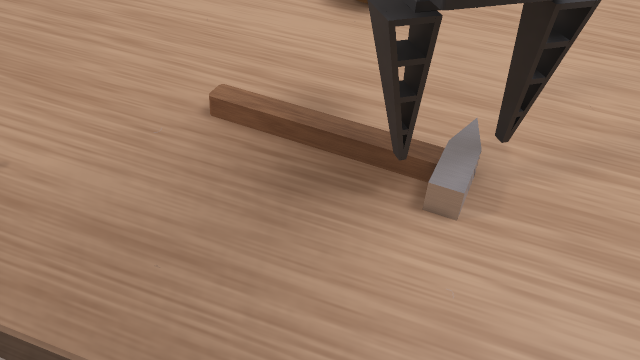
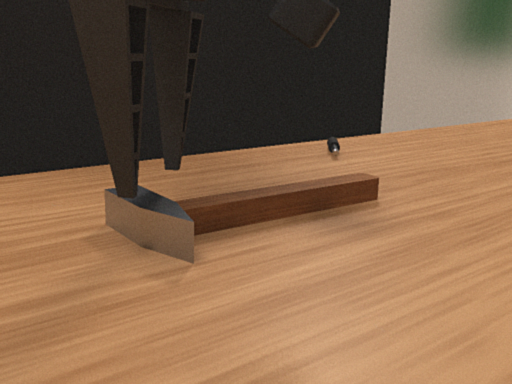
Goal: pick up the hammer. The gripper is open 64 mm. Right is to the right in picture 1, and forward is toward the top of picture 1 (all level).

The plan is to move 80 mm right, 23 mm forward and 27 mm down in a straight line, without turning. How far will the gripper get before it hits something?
About 28 mm
